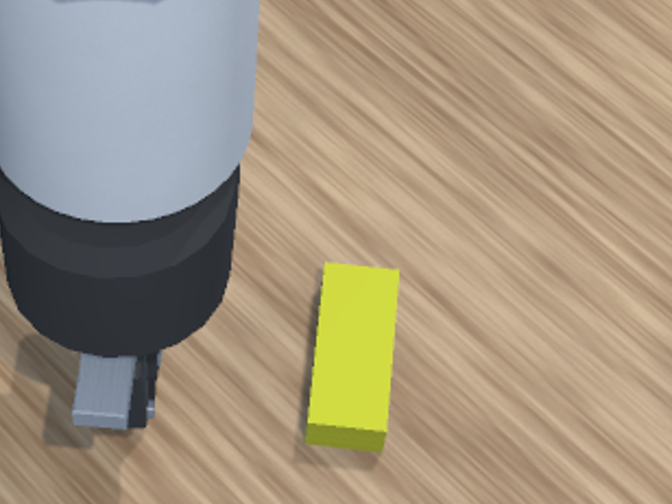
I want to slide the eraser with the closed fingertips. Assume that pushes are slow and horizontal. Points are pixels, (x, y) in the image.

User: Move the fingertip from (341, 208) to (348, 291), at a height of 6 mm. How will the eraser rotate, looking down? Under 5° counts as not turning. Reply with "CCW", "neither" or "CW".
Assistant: neither
